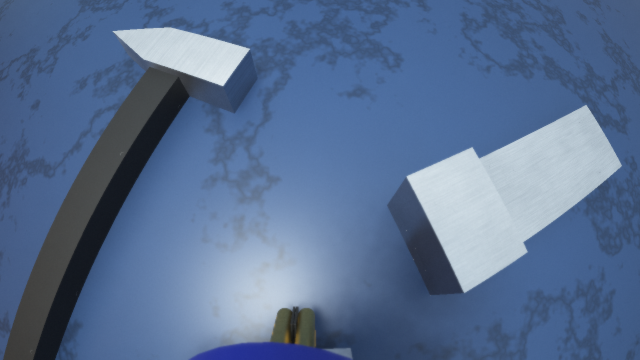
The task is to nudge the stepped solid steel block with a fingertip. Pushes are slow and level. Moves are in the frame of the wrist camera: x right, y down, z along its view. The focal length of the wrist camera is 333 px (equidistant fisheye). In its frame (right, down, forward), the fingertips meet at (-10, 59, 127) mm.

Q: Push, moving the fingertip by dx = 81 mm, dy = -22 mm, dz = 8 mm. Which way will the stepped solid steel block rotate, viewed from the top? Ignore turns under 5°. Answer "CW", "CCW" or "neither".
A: CCW

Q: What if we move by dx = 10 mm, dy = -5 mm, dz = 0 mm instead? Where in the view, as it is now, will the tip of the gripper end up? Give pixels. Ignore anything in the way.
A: (322, 312)
